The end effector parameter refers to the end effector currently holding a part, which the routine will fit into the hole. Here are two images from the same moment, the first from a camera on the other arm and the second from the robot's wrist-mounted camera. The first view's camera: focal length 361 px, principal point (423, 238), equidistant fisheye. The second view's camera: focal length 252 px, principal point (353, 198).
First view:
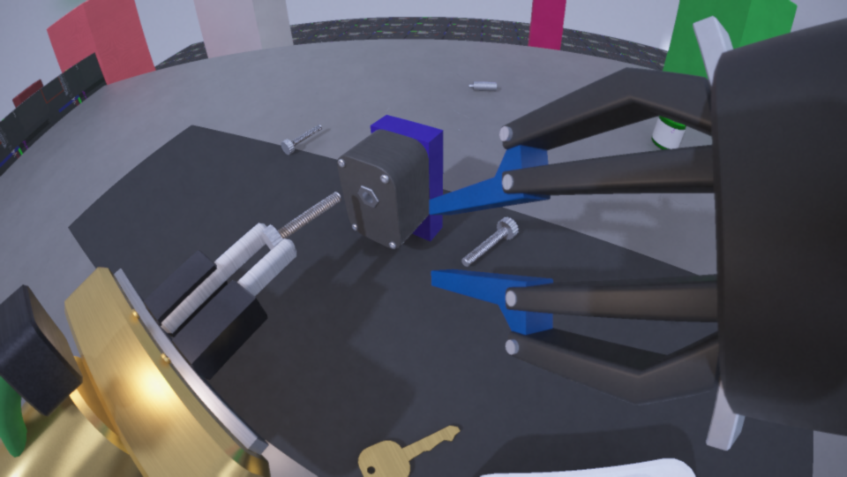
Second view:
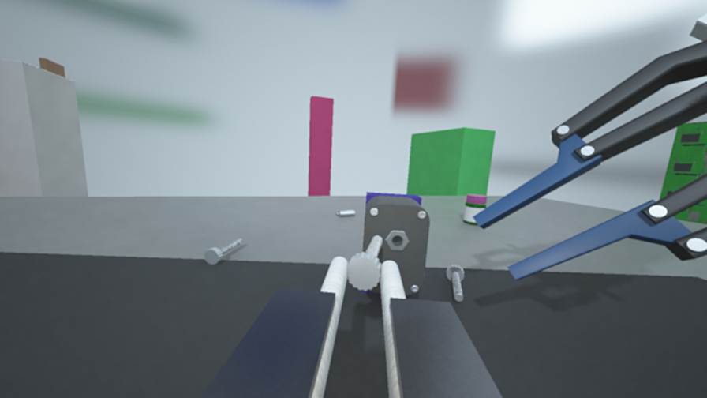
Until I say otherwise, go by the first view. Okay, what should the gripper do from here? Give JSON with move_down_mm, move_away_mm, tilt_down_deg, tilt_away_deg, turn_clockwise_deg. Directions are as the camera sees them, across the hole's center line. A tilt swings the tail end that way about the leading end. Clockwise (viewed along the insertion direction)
{"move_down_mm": 10.8, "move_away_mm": -6.8, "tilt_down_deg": 7, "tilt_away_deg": -6, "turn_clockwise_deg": 0}
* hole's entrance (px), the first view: (367, 197)
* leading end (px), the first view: (338, 196)
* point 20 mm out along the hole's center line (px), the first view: (343, 219)
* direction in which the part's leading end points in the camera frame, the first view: [0.66, -0.55, 0.51]
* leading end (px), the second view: (377, 240)
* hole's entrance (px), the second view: (397, 240)
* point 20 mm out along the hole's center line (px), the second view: (401, 252)
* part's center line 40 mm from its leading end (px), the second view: (365, 268)
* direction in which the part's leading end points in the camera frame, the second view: [0.22, -0.14, 0.96]
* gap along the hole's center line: 9.3 mm
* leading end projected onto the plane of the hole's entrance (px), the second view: (377, 235)
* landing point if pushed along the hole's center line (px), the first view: (349, 186)
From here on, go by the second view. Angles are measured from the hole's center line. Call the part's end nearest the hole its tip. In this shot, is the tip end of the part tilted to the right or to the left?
It's tilted to the right.
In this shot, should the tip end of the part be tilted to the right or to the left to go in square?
It should be tilted to the left.
